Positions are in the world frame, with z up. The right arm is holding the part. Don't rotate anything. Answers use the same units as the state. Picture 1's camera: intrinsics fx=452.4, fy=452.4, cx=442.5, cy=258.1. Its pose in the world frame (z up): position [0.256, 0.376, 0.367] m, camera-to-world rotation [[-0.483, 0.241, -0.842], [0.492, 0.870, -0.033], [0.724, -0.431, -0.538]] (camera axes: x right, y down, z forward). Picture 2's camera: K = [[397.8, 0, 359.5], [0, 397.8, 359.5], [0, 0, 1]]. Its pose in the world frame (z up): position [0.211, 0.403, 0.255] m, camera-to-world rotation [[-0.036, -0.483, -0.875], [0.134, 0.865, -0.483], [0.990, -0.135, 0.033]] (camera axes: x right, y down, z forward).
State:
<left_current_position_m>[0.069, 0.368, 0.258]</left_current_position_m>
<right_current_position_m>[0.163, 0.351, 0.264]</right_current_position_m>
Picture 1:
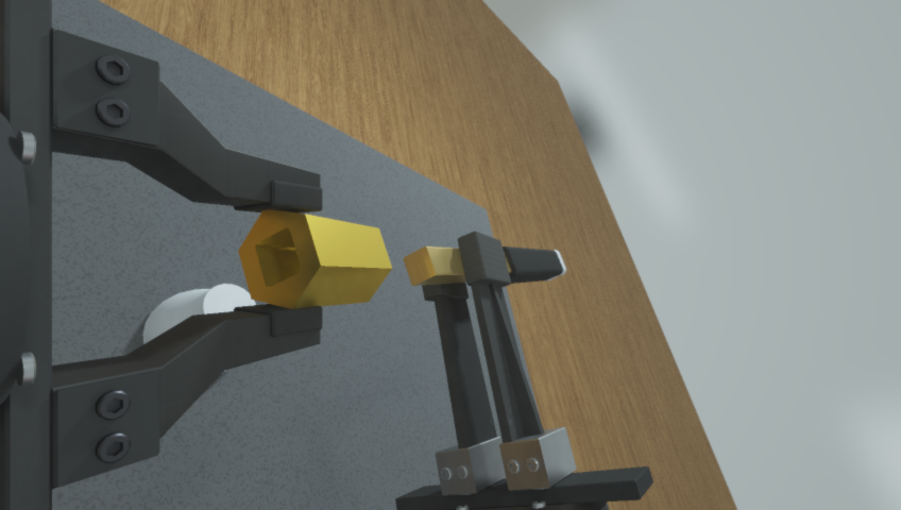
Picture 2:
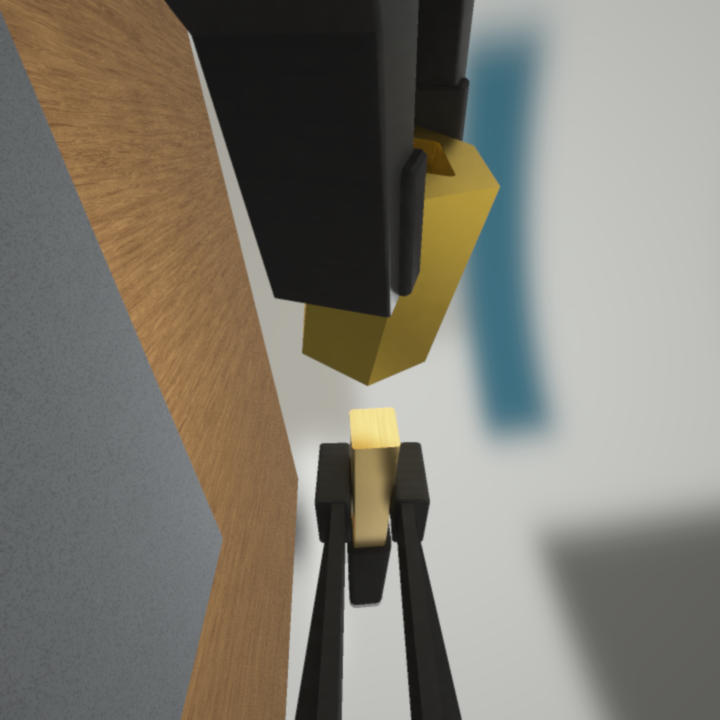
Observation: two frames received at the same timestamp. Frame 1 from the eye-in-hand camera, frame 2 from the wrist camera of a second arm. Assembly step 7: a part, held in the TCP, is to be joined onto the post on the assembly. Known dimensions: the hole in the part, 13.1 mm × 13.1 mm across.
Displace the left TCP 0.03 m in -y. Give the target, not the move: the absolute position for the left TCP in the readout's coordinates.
[0.069, 0.338, 0.258]

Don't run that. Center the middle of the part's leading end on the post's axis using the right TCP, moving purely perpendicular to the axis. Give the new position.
[0.164, 0.354, 0.267]
